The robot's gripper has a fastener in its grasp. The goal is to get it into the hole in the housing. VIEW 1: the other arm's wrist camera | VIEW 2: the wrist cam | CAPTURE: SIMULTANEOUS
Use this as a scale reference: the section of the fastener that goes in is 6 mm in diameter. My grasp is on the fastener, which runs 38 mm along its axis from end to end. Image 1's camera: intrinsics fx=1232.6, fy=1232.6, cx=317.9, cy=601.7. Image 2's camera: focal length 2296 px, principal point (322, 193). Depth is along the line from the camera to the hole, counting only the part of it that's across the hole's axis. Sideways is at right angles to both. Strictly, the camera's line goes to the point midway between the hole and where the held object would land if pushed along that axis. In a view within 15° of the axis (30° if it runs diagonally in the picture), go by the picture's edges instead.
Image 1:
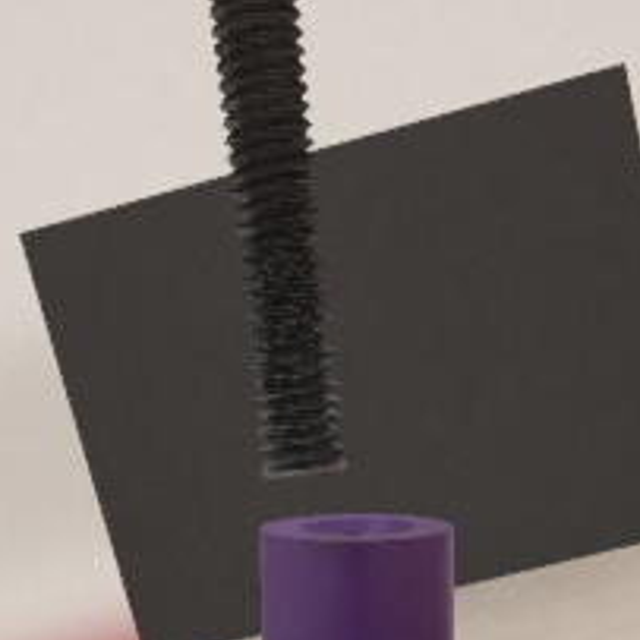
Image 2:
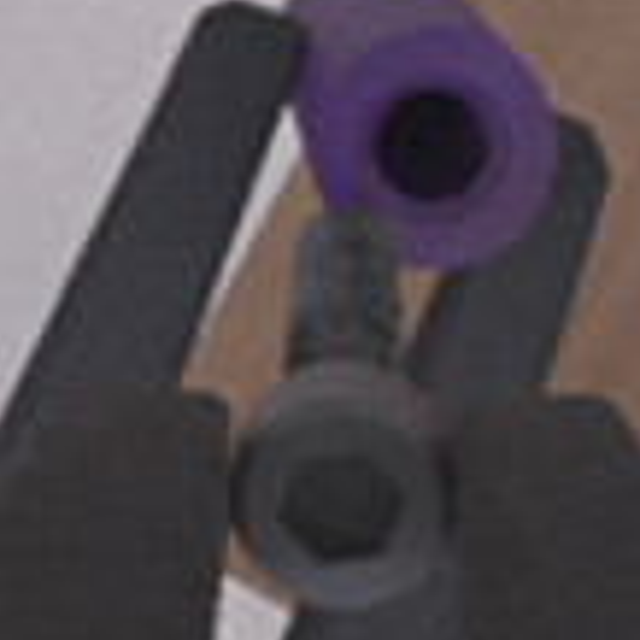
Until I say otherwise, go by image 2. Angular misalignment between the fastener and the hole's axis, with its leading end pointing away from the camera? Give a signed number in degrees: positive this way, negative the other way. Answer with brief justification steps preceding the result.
Leading end at (345, 253)
30 mm back along its center line: (343, 437)
If it were straight, that would be at (407, 437)
The difference has a component of 25.0 px closer to the camera
At about 21.31 px/mm, that's 25.0 / 21.31 = 1.2 mm
Its tail end leans asin(1.2 / 30) = 2° that way, so its leading end points farther from the camera
=> 2
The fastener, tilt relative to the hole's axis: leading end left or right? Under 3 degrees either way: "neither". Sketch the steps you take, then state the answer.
Leading end at (345, 253)
30 mm back along its center line: (343, 437)
If it were straight, that would be at (407, 437)
The difference has a component of 59.1 px left
At about 22.68 px/mm, that's 59.1 / 22.68 = 2.6 mm
Its tail end leans asin(2.6 / 30) = 5° that way, so its leading end points right
=> right
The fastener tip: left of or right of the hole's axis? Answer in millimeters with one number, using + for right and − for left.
-7.1
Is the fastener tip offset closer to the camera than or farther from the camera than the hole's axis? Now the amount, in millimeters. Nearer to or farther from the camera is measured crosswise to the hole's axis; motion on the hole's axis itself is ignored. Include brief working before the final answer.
Image 2: leading end at (345, 253), hole at (434, 150)
Image 1: leading end at (304, 472), hole at (356, 526)
Let g be the gap along the axis, d the offset away from image 2's camera, and s the offset to the right in image 2
s ≈ -7.1 mm
In image 2 it looks 2.6 mm out along the axis: 0.26 g + 0.96 d + 0.1 s = 2.6
In image 1 it looks 3.7 mm out along the axis: 0.99 g - 0.1 d + 0.09 s = 3.7
Solving: g = 4.6 mm, d = 2.2 mm
=> 2.2 mm farther
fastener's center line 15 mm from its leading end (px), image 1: (280, 248)
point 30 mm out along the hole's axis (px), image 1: (353, 101)
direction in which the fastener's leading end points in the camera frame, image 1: [0.10, 0.97, 0.22]
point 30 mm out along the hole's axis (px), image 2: (519, 298)
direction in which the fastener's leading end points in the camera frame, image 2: [0.01, -0.24, 0.97]
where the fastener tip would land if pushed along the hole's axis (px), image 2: (338, 232)
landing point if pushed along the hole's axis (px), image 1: (306, 539)
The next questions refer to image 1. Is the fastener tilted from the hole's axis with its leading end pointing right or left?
right
